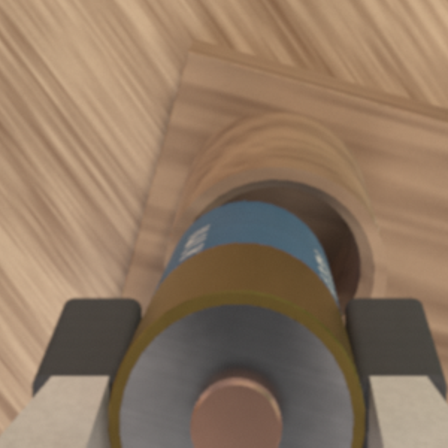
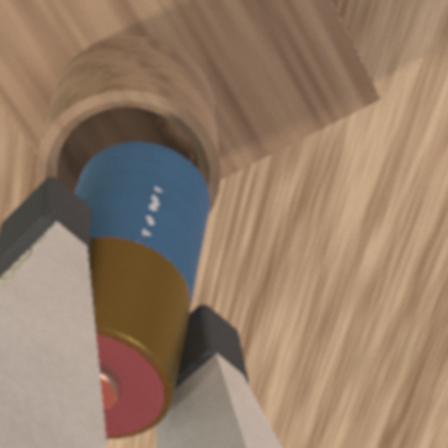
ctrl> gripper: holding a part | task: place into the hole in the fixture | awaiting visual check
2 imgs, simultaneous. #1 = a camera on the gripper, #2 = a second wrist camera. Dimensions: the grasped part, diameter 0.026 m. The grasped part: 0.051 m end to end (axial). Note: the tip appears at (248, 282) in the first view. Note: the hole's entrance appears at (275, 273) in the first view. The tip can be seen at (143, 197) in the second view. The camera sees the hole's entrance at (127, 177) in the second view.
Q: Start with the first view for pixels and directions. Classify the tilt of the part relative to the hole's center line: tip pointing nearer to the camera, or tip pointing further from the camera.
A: Further
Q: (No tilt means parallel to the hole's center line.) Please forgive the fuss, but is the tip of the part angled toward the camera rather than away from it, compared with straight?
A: No
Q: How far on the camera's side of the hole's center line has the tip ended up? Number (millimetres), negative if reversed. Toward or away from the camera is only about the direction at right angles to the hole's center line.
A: 0
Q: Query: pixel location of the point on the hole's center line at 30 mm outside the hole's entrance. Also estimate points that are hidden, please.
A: (277, 385)
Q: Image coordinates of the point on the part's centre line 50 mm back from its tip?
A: (236, 423)
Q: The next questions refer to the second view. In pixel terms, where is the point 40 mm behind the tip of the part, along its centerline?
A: (103, 341)
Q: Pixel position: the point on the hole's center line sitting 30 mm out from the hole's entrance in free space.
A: (120, 258)
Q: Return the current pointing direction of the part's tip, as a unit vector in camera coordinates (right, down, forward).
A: [0.21, -0.62, 0.75]
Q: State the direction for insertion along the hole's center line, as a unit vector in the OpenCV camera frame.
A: [0.07, -0.51, 0.86]
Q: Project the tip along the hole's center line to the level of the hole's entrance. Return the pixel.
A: (144, 190)
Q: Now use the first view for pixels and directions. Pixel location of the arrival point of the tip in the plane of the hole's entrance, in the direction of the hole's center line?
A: (248, 275)
